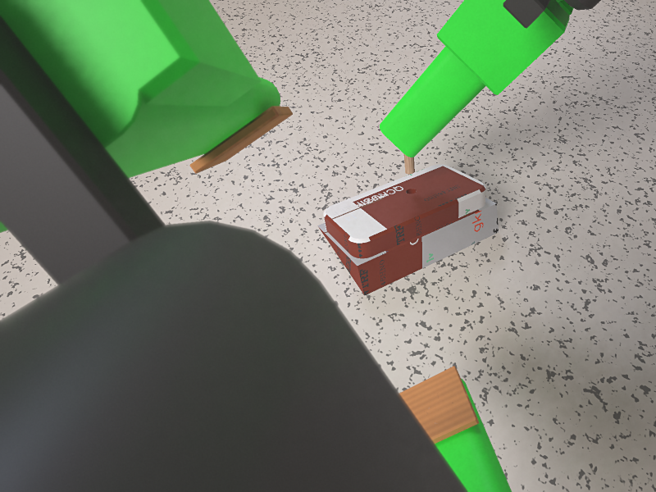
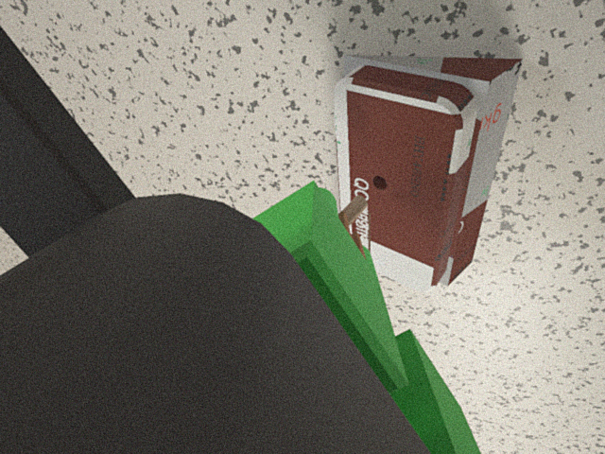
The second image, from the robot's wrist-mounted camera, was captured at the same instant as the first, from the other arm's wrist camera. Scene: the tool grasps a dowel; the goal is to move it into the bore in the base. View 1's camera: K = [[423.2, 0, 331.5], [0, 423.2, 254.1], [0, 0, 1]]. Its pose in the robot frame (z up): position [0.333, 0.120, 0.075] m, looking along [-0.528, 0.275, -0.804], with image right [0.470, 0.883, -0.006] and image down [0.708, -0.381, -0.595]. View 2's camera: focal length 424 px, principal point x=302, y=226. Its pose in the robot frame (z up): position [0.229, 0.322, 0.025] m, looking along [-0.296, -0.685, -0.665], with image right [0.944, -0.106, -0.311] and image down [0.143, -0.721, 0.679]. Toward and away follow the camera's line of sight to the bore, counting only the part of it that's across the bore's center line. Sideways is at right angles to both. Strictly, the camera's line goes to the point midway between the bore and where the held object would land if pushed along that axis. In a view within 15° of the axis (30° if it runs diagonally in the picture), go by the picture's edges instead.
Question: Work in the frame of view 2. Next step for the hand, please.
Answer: It's lined up and straight, so push it straight in.
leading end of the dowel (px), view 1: x=410, y=171
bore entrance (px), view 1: x=411, y=191
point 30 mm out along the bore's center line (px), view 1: x=408, y=137
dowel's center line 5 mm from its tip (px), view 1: x=409, y=163
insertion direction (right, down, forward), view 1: [0.16, 0.80, 0.58]
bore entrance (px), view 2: x=379, y=182
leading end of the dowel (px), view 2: x=361, y=201
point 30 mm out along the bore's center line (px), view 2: x=327, y=237
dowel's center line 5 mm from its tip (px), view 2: x=352, y=210
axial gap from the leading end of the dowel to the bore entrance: 11.3 mm
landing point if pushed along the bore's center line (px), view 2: x=379, y=182
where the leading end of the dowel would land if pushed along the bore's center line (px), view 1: x=411, y=191
